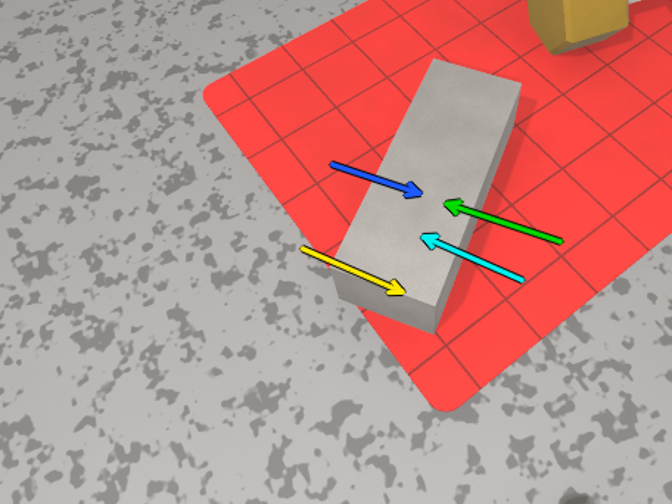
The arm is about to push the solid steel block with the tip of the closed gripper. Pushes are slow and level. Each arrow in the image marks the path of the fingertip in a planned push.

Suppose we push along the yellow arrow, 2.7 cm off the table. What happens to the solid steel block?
It slides, and turns counterclockwise by about 35° (seen from above).

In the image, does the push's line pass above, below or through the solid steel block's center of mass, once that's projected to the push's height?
Below it

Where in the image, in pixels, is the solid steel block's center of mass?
(433, 187)

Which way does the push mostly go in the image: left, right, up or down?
right

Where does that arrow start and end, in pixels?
From (302, 248) to (401, 291)
